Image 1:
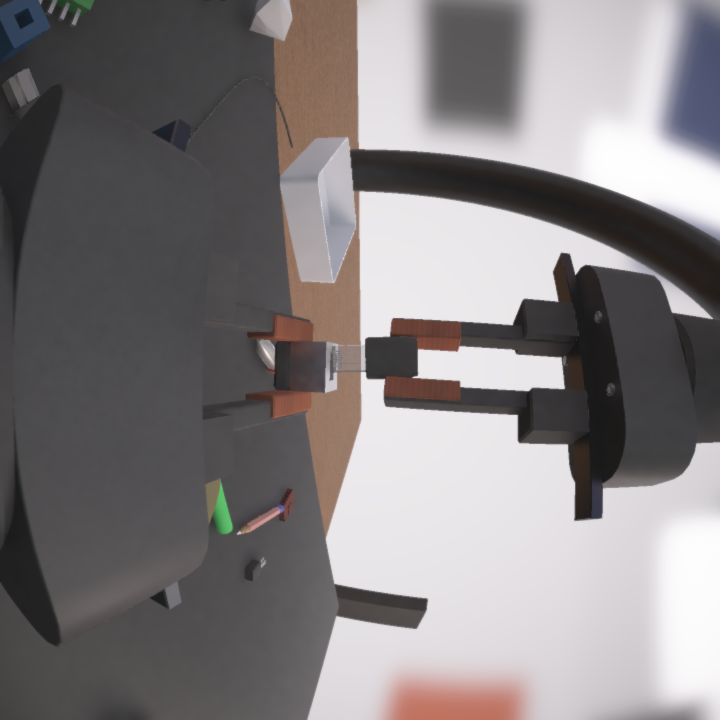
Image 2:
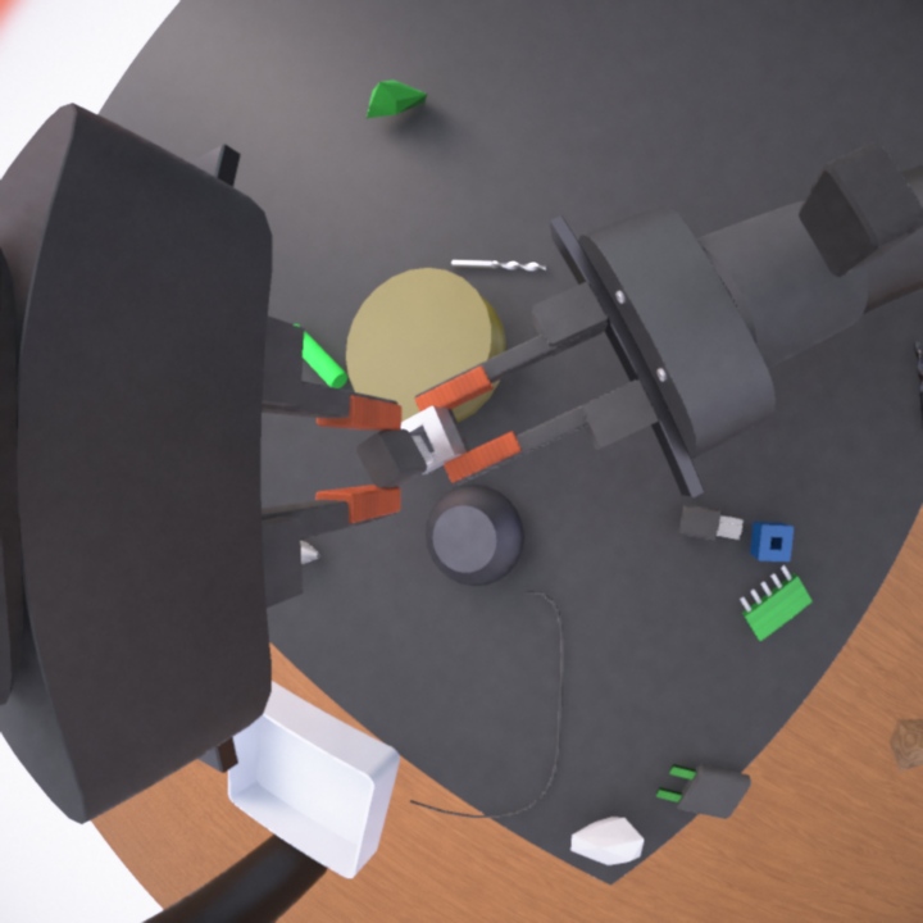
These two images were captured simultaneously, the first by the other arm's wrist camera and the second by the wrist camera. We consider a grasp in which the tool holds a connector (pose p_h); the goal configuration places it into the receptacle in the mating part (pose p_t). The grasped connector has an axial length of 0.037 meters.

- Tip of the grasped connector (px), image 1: [334, 358]
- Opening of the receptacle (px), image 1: [331, 367]
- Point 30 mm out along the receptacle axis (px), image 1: [399, 369]
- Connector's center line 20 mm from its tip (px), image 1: [378, 357]
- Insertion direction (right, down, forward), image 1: [-0.98, -0.03, 0.17]
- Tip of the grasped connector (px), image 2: [420, 452]
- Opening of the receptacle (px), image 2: [421, 441]
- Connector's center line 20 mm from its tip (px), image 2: [399, 456]
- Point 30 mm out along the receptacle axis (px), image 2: [386, 442]
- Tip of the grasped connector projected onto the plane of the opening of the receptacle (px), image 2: [421, 452]
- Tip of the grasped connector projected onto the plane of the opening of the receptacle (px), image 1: [333, 358]
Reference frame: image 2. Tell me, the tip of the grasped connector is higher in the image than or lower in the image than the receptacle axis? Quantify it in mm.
4 mm lower
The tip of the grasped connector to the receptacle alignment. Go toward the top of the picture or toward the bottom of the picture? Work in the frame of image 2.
Up
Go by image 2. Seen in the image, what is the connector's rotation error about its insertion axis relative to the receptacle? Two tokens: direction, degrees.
anticlockwise 5
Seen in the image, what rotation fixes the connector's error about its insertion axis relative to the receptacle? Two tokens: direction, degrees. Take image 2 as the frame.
clockwise 5
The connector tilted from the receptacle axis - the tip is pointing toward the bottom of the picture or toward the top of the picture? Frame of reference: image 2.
Up
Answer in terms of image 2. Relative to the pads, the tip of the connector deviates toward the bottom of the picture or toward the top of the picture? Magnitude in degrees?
4° up
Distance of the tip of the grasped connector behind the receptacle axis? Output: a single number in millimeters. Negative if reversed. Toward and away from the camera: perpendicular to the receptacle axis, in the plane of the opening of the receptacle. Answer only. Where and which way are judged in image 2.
0
